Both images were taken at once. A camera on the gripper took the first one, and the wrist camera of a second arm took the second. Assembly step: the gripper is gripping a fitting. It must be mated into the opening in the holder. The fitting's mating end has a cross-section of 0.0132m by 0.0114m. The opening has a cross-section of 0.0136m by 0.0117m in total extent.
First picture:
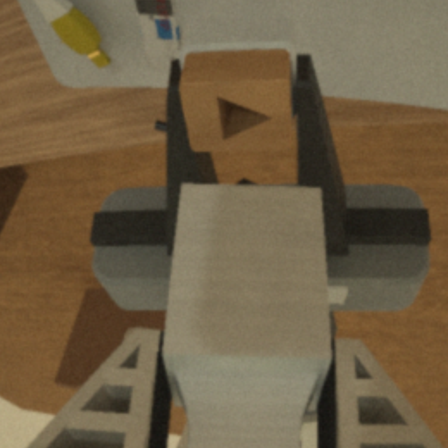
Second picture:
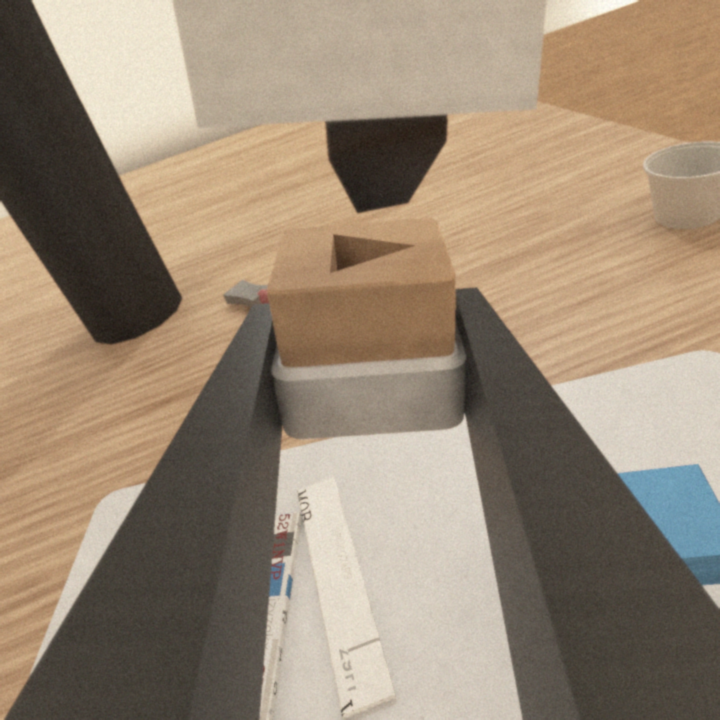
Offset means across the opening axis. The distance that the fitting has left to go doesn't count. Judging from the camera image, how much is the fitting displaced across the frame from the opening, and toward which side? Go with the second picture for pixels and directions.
2.4 mm toward the right
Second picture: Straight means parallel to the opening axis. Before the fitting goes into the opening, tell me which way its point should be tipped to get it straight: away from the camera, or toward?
Away
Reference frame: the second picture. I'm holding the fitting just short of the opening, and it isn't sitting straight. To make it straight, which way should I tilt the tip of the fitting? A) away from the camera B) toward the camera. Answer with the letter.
A
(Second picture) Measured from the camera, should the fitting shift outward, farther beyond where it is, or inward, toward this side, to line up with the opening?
Outward
